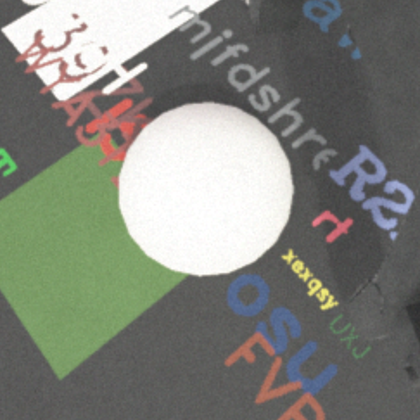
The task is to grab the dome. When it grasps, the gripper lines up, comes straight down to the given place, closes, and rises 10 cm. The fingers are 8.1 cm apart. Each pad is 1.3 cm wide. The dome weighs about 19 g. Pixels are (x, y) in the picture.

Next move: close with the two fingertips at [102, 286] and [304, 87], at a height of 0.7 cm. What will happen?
It's held firmly, and lifts cleanly.
